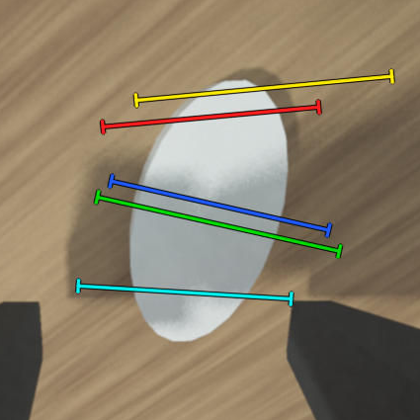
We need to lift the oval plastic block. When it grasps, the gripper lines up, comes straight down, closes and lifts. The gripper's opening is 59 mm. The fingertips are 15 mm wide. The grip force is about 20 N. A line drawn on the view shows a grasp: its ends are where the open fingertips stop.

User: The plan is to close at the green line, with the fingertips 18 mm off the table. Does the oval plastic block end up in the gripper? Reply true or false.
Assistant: false
